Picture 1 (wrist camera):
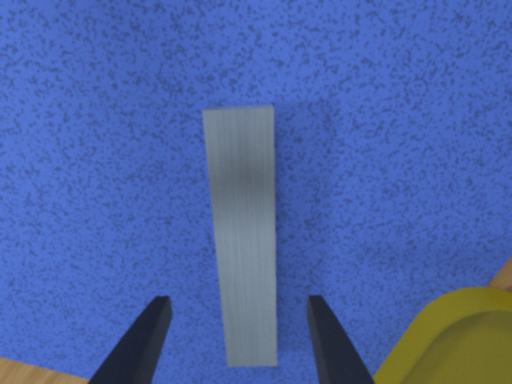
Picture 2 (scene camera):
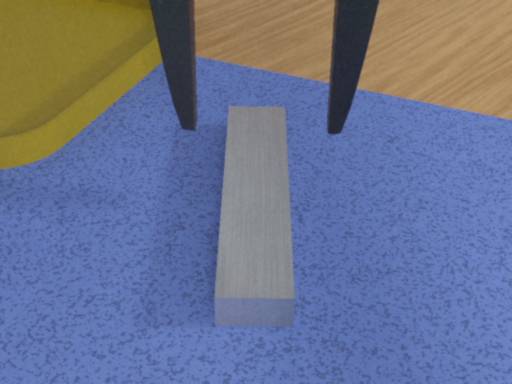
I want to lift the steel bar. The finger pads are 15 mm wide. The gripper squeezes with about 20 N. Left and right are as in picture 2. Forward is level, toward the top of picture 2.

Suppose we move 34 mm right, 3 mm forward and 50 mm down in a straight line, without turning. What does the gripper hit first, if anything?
The steel bar
